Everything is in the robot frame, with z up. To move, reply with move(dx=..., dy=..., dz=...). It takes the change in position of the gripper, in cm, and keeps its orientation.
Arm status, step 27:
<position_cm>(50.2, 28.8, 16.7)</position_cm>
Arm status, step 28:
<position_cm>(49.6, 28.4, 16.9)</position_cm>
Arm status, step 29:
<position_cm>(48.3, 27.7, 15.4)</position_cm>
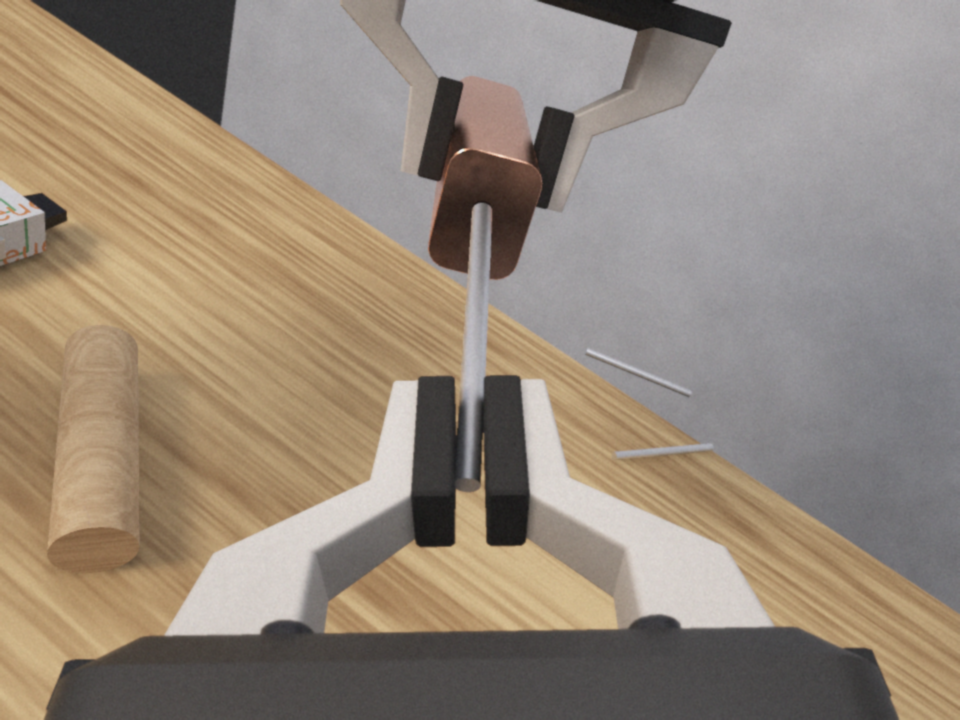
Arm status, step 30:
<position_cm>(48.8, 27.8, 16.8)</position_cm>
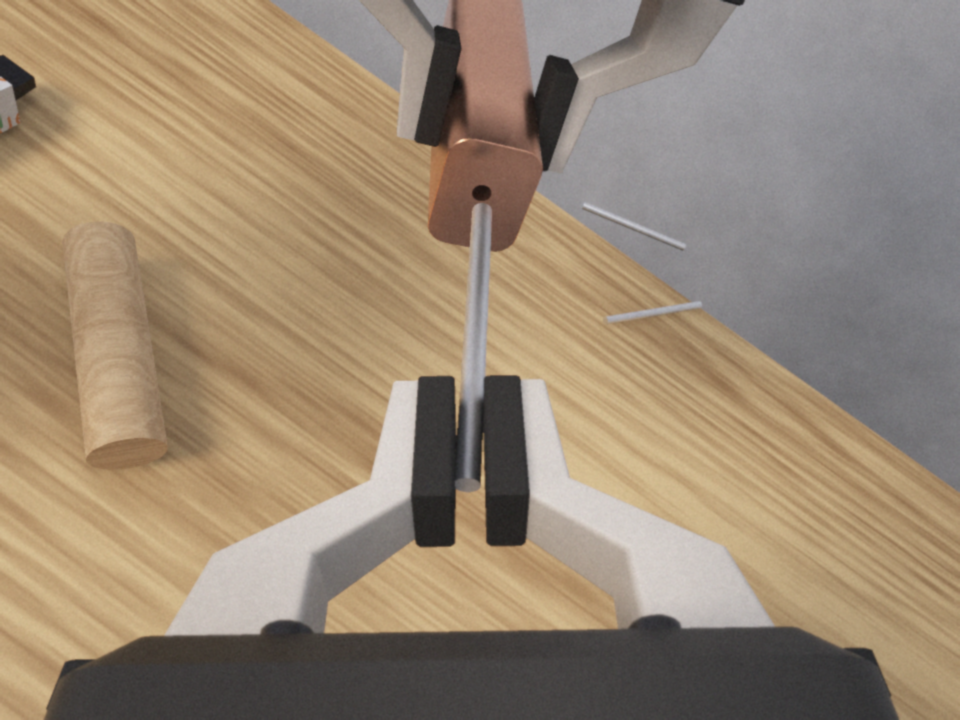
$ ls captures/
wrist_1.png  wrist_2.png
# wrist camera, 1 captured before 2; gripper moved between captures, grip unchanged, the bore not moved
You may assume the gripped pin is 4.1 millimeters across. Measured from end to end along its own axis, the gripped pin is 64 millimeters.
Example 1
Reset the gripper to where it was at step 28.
move(dx=0.8, dy=0.6, dz=0.1)
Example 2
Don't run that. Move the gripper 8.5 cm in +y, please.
move(dx=0.0, dy=8.5, dz=0.0)
